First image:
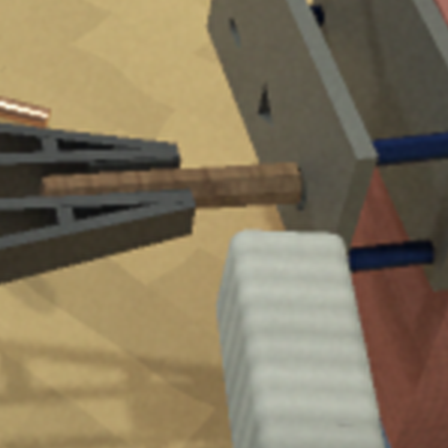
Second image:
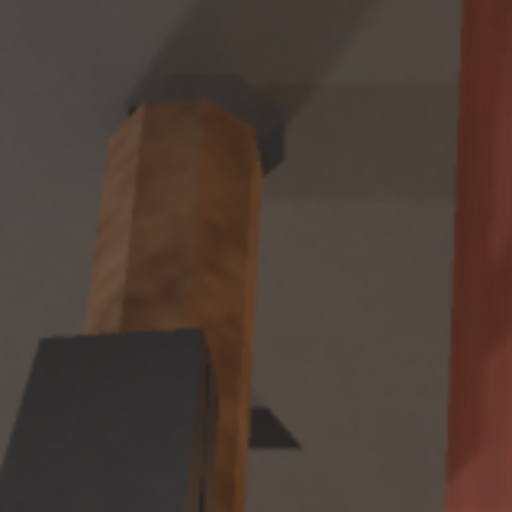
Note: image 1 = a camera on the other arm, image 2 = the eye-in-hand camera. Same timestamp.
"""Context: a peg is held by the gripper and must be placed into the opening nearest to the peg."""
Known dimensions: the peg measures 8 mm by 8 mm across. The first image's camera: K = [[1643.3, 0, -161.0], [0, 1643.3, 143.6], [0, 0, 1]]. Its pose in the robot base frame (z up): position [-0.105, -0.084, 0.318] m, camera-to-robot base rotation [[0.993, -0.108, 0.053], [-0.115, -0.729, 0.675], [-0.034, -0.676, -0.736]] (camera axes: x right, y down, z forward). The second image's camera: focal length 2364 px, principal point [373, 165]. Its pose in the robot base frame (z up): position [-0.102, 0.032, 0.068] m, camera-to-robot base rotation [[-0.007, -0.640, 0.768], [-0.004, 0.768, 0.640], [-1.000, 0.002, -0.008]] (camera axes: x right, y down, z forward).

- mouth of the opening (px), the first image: [298, 189]
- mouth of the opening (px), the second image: [207, 135]
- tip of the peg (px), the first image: [296, 182]

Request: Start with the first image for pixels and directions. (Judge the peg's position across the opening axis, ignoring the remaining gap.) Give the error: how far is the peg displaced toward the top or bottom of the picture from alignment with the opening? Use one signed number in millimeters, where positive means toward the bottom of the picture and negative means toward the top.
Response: -1 mm
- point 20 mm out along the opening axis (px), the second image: [188, 396]

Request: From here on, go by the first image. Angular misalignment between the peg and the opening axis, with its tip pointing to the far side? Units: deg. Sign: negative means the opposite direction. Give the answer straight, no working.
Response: -1.9

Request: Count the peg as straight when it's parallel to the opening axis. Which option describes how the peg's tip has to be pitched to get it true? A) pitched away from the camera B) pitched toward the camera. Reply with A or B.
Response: A
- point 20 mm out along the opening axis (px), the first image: [196, 200]

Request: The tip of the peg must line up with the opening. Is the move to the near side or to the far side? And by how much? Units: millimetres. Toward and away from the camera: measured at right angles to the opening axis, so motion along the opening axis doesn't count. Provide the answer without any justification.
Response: 0 mm
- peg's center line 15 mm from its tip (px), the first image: [219, 187]
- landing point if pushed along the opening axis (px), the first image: [298, 182]
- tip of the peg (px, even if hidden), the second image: [186, 148]

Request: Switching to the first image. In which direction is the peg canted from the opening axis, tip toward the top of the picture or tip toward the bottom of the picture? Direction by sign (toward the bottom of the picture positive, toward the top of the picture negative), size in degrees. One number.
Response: 2.9

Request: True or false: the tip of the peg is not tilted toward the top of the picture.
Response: True
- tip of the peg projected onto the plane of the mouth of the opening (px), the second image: [186, 144]
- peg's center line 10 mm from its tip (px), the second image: [175, 280]

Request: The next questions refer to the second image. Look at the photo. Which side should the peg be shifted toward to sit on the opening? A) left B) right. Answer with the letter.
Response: B
